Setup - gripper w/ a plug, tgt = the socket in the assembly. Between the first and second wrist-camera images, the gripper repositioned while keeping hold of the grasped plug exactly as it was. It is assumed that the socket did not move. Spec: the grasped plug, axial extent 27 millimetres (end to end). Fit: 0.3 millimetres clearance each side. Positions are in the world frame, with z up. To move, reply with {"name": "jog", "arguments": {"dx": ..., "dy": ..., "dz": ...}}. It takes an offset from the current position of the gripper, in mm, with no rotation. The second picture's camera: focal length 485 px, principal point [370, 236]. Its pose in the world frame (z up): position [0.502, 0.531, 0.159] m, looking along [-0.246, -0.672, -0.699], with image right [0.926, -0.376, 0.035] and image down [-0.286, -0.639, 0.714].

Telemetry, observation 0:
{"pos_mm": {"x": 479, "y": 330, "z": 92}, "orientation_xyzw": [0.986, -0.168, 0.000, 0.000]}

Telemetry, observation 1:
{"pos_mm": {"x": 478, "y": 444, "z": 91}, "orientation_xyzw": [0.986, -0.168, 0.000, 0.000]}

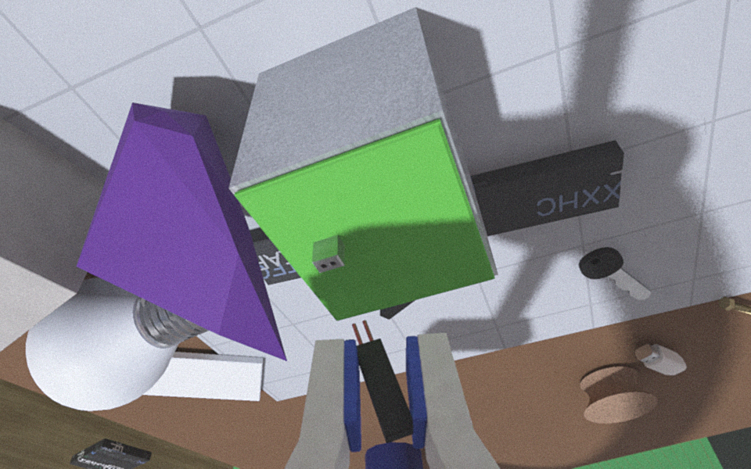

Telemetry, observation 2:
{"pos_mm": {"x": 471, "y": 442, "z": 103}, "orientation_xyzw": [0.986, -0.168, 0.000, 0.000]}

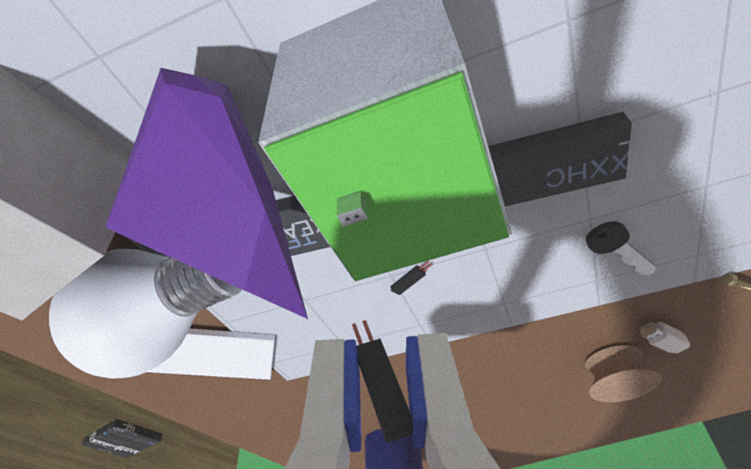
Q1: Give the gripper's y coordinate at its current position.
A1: 442
